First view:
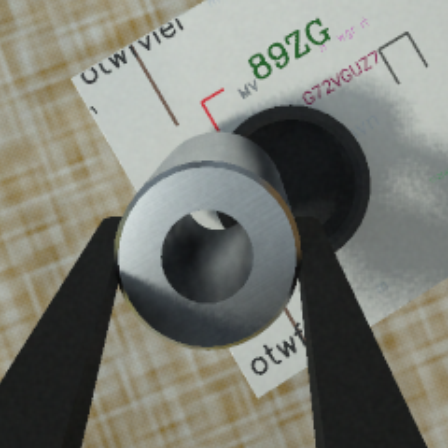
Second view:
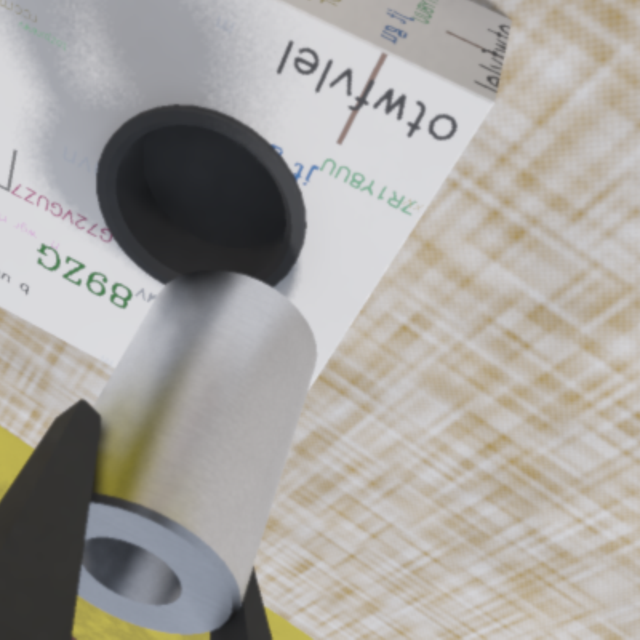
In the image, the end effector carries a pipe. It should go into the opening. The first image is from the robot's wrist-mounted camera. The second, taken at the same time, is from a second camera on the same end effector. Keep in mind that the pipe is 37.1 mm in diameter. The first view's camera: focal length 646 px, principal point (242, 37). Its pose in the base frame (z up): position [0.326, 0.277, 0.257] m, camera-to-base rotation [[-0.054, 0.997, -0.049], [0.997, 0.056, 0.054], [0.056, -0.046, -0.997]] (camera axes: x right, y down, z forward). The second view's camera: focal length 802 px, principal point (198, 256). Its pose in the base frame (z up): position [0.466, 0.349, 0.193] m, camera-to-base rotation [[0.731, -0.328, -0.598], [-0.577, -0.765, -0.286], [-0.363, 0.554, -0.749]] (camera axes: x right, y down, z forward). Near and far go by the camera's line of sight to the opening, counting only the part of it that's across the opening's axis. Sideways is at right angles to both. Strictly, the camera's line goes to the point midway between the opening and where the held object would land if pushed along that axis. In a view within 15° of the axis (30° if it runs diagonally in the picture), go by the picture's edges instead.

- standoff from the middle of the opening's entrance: 17.9 mm

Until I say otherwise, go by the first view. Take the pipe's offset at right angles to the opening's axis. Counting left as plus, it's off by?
23.5 mm

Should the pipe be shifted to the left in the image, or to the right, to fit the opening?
It should be shifted to the right.
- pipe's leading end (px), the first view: (218, 197)
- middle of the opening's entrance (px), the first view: (292, 185)
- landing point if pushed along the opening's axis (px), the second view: (257, 290)
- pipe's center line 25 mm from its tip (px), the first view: (214, 218)
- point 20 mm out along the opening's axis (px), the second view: (159, 262)

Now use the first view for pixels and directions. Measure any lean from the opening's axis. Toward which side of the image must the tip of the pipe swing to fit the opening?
Left

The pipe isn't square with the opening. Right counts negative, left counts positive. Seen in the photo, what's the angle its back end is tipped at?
3°
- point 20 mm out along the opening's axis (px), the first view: (301, 198)
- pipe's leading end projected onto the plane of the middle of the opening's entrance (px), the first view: (217, 185)
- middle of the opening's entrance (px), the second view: (195, 212)
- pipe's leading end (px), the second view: (231, 338)
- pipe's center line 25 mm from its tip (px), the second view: (193, 426)
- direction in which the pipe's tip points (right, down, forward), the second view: [0.33, -0.59, 0.74]

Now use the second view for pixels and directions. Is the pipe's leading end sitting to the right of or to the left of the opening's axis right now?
right

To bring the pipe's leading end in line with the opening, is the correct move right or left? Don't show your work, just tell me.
left

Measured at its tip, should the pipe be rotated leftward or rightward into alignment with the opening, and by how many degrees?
Rightward, 3°

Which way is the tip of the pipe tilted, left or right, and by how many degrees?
Left, 3 degrees
